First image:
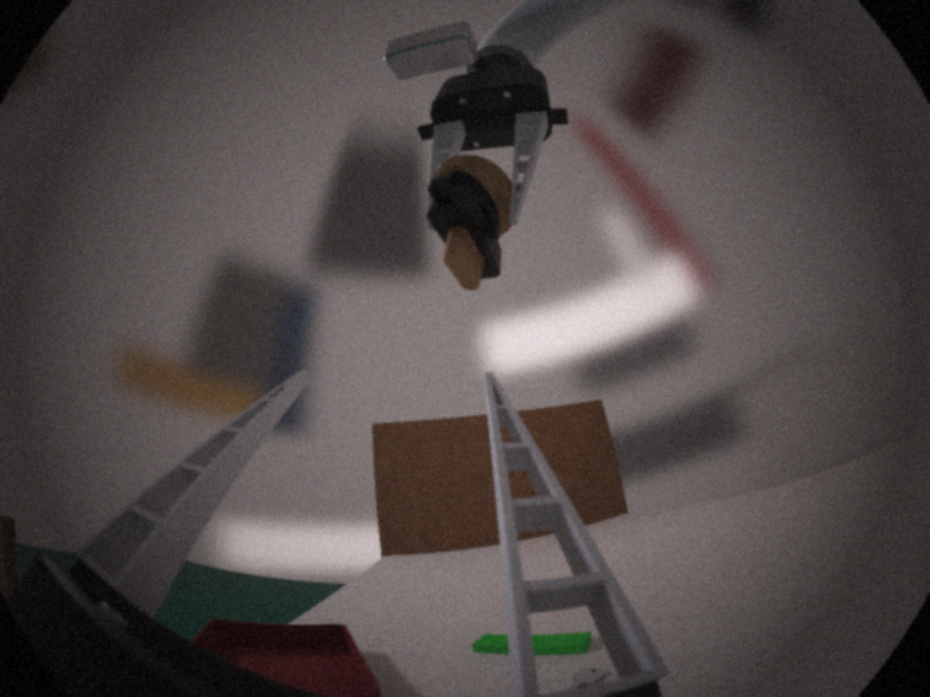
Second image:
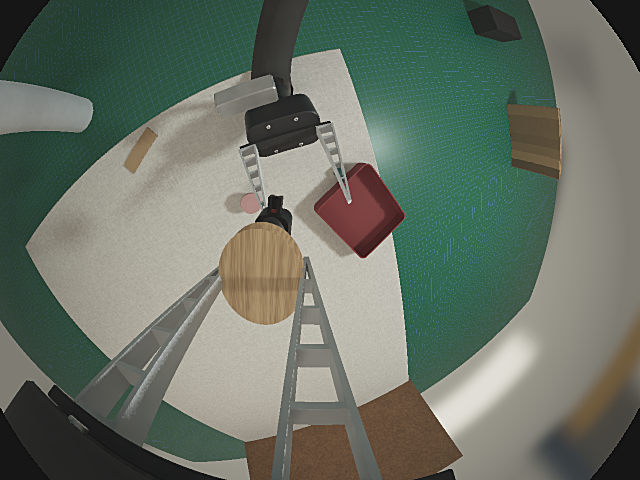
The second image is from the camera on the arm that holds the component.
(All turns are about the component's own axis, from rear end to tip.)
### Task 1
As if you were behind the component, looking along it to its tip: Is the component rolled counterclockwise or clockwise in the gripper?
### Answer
clockwise
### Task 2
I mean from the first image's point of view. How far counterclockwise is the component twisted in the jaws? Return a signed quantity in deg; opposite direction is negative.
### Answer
8
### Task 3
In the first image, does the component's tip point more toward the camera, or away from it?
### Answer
toward
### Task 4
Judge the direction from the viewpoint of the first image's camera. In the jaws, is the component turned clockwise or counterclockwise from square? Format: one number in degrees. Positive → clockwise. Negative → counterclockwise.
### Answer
-8
